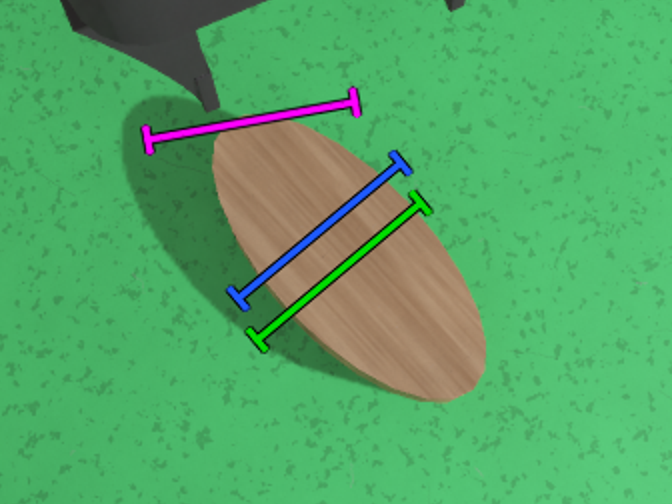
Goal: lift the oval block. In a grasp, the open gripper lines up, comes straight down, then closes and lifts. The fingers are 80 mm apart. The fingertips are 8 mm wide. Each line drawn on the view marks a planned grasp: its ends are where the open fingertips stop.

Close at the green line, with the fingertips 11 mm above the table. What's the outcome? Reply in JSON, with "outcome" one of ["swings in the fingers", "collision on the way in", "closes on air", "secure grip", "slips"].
{"outcome": "secure grip"}
